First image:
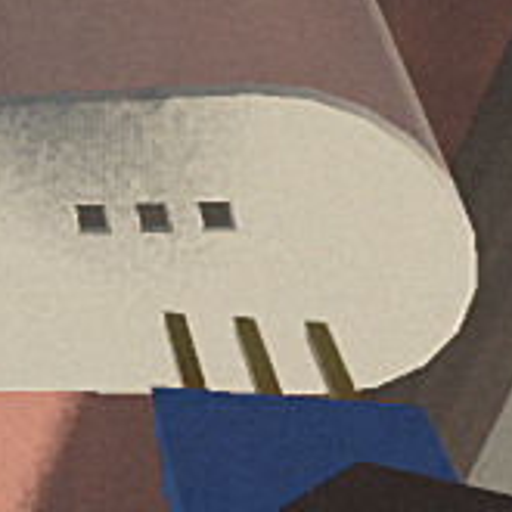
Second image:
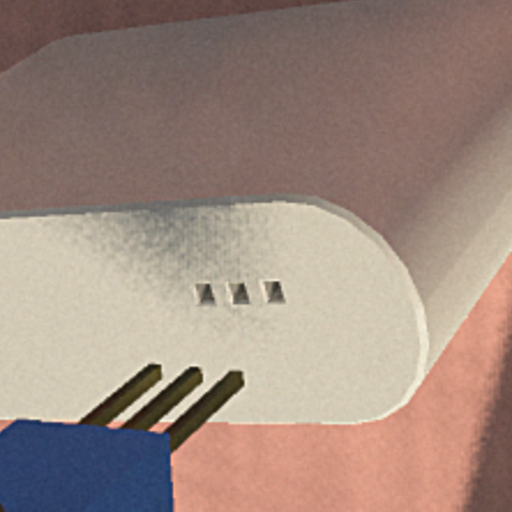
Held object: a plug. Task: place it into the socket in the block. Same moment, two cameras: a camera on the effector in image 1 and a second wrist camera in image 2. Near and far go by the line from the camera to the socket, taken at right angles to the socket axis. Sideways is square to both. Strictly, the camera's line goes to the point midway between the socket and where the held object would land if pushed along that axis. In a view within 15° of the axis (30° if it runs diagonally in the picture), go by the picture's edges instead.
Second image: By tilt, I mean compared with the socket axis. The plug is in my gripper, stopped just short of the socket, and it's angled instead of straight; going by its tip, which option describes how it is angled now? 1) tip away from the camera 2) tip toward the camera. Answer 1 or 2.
1
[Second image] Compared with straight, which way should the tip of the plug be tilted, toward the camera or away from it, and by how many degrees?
Toward the camera, 9°
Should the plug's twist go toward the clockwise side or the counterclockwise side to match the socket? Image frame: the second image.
counterclockwise
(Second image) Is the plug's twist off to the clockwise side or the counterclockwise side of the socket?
clockwise
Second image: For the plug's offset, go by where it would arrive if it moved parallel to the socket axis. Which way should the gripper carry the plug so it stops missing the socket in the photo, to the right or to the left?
It should carry it to the left.
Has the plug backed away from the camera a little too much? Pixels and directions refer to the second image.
No
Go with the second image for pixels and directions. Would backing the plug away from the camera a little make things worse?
No
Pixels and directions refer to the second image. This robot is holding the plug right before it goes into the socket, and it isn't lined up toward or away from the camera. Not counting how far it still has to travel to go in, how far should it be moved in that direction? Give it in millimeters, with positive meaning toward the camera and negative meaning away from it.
-2.3 mm
